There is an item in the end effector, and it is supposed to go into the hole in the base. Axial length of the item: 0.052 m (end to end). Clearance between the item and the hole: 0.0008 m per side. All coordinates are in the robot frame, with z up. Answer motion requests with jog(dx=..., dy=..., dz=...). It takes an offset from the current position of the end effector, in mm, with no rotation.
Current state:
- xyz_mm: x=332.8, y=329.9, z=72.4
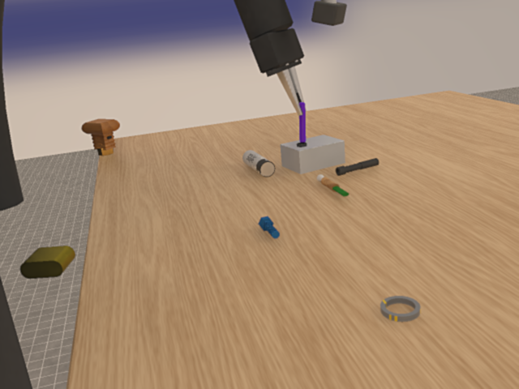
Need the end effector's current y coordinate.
329.9
